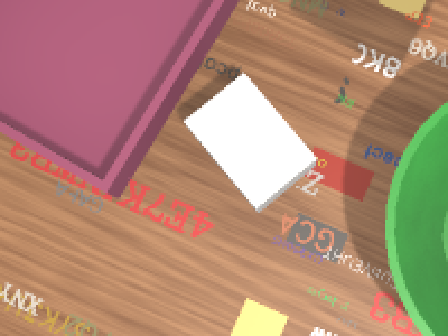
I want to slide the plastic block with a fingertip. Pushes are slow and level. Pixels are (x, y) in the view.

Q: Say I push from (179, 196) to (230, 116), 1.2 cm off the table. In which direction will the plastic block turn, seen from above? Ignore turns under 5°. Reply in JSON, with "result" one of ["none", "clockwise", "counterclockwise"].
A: {"result": "clockwise"}
